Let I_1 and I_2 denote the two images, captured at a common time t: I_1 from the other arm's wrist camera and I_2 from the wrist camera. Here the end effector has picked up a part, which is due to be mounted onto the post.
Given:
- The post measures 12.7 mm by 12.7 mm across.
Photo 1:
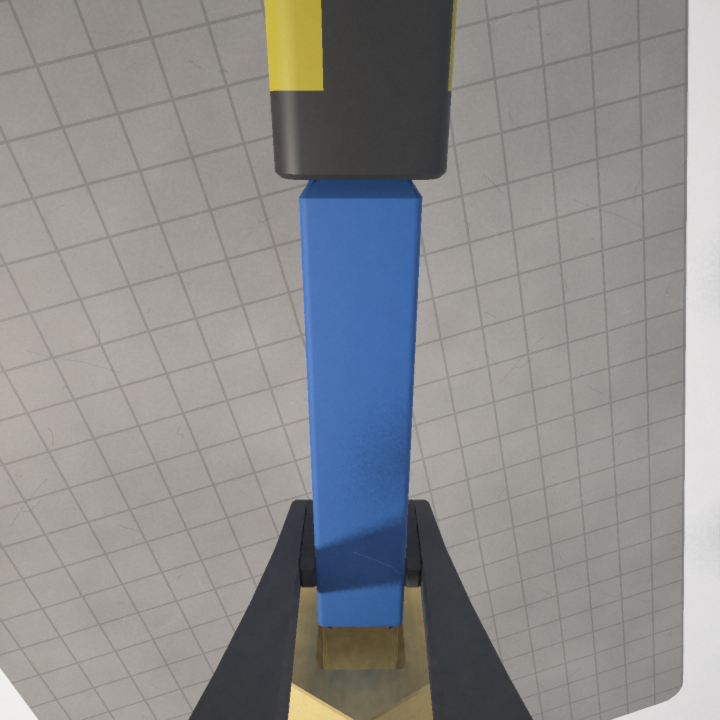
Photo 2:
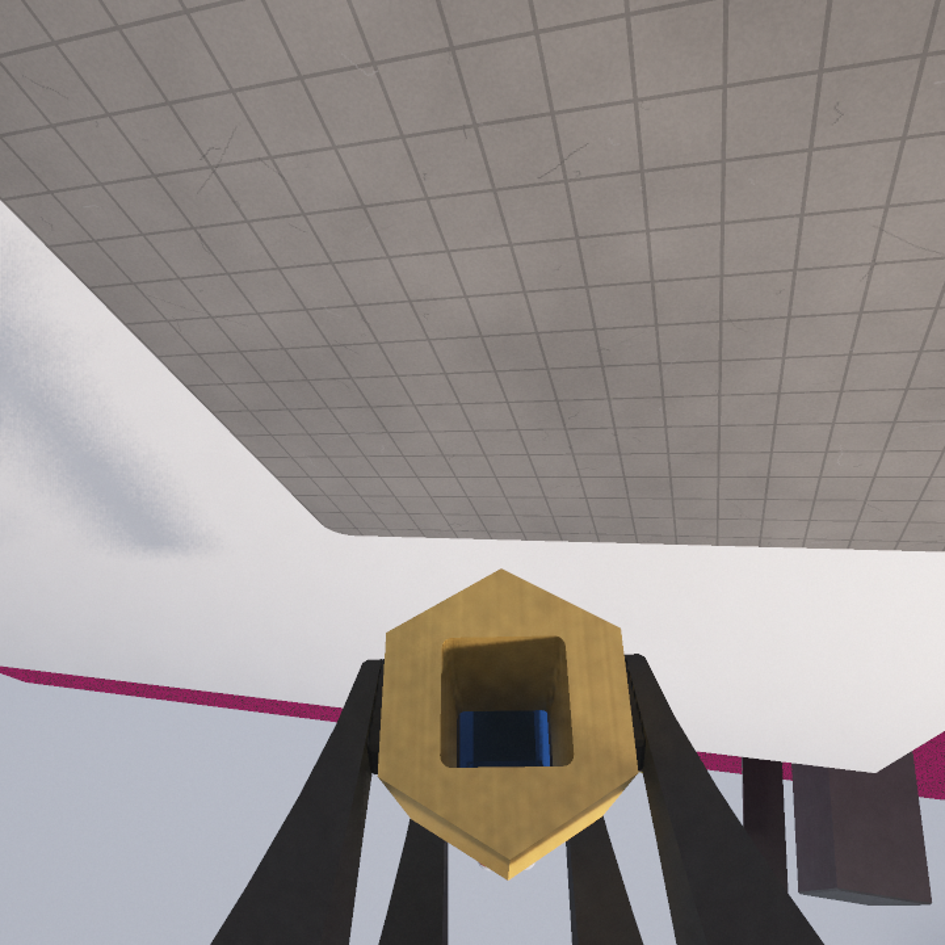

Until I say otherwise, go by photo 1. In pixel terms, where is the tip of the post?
[360, 601]
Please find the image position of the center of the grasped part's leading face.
[360, 629]
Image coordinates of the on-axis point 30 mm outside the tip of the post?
[360, 719]
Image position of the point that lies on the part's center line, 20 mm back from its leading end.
[359, 712]
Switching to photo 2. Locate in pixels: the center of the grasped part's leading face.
[504, 759]
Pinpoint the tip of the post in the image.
[503, 728]
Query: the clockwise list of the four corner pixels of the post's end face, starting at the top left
[466, 692], [538, 690], [543, 767], [466, 768]
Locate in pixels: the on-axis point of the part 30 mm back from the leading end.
[505, 699]
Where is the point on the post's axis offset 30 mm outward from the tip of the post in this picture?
[502, 662]
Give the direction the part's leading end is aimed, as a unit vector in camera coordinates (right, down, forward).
[0.03, 0.54, 0.84]
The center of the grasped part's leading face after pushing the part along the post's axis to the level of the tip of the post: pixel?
[504, 761]
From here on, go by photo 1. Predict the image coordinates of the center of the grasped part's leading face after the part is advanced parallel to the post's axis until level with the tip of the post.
[360, 624]
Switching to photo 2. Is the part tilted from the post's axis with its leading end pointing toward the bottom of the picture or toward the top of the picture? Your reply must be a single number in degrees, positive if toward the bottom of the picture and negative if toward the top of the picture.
0
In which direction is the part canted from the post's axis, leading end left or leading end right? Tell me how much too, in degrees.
0°
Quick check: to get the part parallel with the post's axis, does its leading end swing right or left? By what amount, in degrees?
0°
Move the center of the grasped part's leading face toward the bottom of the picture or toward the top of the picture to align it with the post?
up
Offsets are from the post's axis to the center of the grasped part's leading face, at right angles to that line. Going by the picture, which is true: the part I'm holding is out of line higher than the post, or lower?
lower
